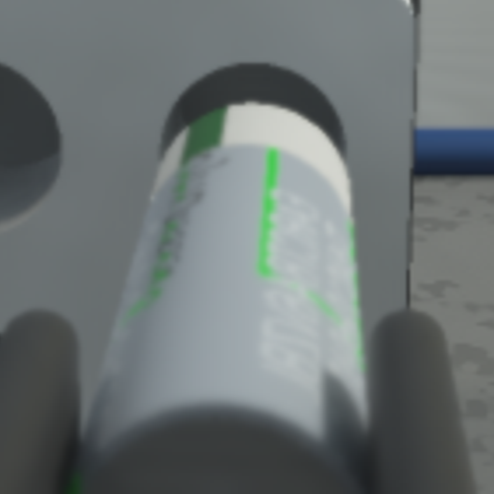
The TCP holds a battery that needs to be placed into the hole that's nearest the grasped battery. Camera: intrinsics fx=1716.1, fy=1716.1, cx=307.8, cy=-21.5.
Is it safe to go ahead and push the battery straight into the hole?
Yes. It's lined up and straight, so push it straight in.
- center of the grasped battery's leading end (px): [252, 196]
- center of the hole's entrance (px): [253, 153]
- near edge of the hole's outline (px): [262, 63]
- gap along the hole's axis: 14.0 mm
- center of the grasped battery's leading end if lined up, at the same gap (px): [248, 196]
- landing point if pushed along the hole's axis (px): [256, 153]
